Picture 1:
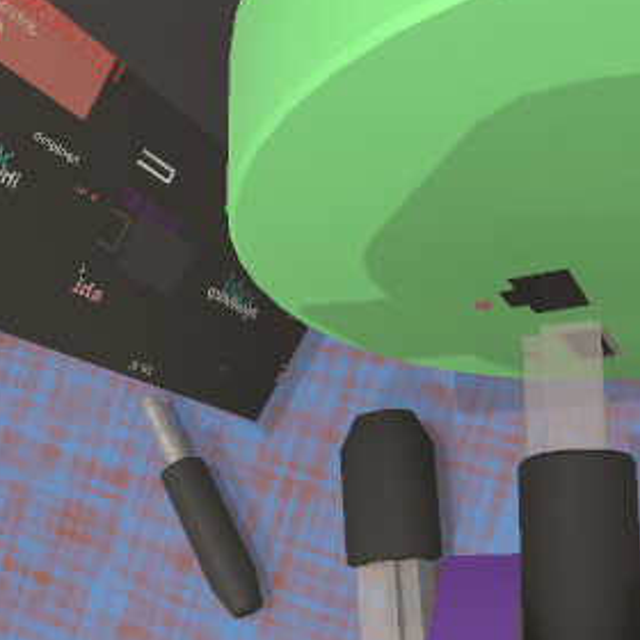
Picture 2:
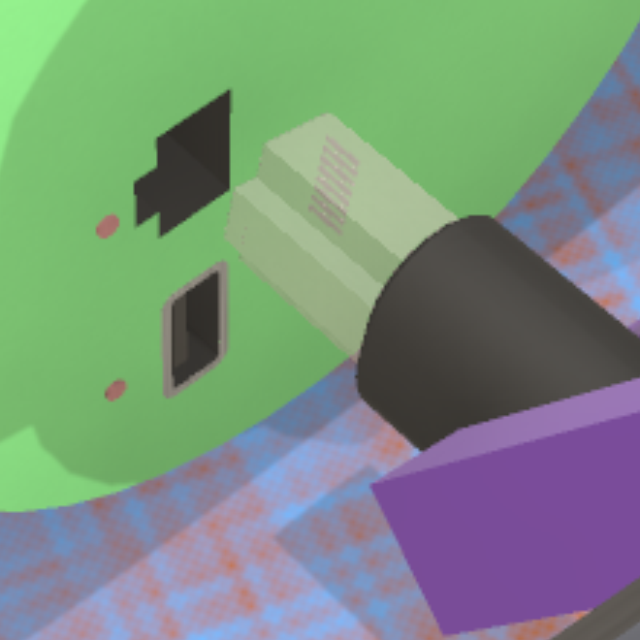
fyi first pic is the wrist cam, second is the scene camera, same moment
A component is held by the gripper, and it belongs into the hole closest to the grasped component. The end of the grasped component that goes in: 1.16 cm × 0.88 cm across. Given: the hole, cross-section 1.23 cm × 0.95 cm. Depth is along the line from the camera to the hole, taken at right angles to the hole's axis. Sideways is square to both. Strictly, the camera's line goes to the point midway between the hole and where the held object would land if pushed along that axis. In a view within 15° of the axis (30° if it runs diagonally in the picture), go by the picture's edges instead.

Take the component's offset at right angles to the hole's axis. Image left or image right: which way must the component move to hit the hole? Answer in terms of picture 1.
Image left
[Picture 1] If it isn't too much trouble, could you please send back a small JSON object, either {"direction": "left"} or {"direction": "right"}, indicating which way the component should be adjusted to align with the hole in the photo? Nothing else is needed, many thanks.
{"direction": "left"}
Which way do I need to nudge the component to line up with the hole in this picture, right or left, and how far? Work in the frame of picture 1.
Left, 2.1 mm
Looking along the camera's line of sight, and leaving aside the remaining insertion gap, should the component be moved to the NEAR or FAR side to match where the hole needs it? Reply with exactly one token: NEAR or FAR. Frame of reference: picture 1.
FAR
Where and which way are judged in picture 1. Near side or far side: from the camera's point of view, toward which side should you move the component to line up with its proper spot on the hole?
Far side
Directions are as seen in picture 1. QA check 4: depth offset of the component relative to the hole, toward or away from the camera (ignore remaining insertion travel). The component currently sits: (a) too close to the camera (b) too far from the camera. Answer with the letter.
a
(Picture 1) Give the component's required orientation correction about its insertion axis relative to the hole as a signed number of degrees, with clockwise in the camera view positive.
-12.9°
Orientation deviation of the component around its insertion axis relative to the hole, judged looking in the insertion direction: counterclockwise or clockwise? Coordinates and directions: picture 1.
clockwise
